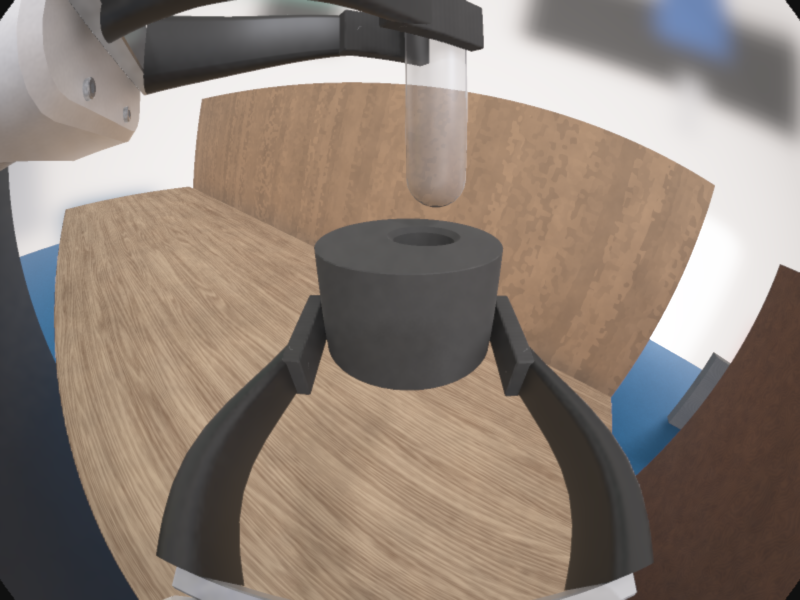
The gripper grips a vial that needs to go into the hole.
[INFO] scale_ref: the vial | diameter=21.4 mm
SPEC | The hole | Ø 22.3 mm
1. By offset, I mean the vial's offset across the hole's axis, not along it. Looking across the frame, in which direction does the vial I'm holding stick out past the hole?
To the right.
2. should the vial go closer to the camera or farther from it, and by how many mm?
closer to the camera, 6.3 mm
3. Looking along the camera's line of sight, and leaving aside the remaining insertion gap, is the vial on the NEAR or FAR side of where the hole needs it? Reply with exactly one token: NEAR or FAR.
FAR
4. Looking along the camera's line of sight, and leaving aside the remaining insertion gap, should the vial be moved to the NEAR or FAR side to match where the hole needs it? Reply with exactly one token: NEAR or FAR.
NEAR
